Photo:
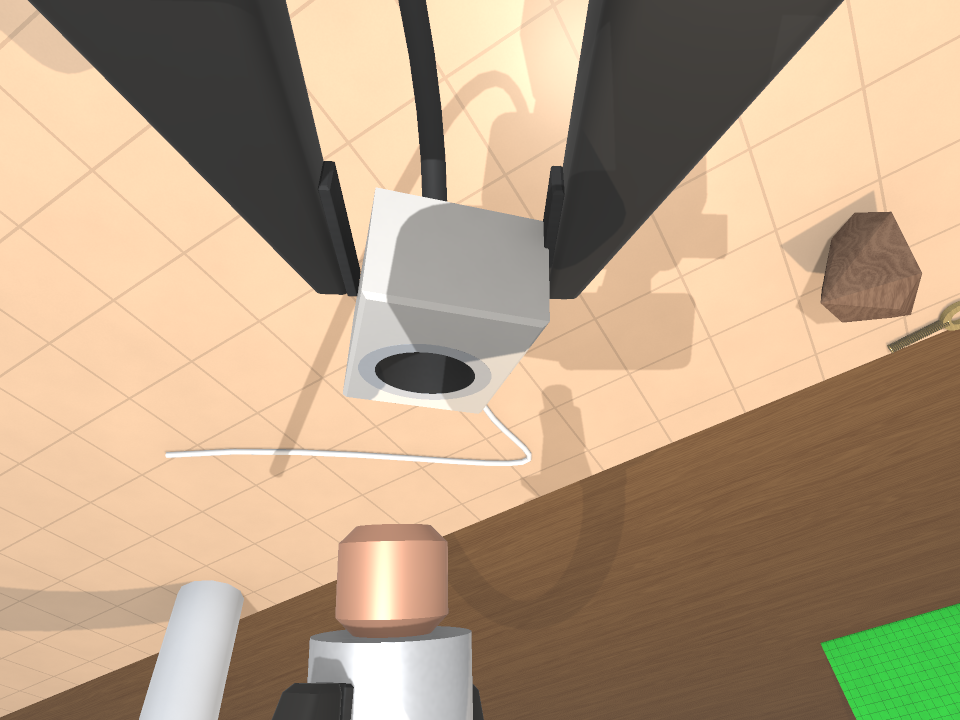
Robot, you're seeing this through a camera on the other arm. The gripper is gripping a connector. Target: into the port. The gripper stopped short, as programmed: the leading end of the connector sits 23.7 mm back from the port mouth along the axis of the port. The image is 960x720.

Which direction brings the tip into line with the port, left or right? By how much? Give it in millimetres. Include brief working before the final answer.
Tip at (394, 526), port at (425, 374)
Gap along the axis ≈ 23.7 mm
Pushed straight in, it lands at (408, 374)
Its miss has a component of 17.0 px left
Scale that way ≈ 6.36 px/mm
Offset = 17.0 / 6.36 = 2.7 mm
So: Right, 2.7 mm

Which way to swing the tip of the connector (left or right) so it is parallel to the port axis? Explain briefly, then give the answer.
Tip at (394, 526)
20 mm back along its center line: (391, 682)
If it were straight, that would be at (379, 684)
The difference has a component of 11.6 px right
At about 7.75 px/mm, that's 11.6 / 7.75 = 1.5 mm
Its back end leans asin(1.5 / 20) = 4° that way, so its tip points left
So: Right

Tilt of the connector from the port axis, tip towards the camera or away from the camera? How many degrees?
Towards, 7°

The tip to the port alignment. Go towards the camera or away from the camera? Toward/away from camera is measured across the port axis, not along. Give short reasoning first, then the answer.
Tip at (394, 526), port at (425, 374)
Gap along the axis ≈ 23.7 mm
Pushed straight in, it lands at (408, 374)
Its miss has a component of 1.6 px away from the camera
Scale that way ≈ 2.59 px/mm
Offset = 1.6 / 2.59 = 0.6 mm
So: Towards

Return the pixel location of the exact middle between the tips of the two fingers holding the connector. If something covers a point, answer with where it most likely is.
(396, 682)

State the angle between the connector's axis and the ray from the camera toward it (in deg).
87°

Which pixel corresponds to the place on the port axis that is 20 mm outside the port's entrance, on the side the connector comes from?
(415, 500)

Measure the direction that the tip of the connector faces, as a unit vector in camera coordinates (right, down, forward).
[-0.02, -0.95, 0.31]

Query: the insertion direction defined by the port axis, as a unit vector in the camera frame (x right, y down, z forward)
[0.03, -0.90, 0.44]

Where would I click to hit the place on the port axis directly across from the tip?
(413, 526)
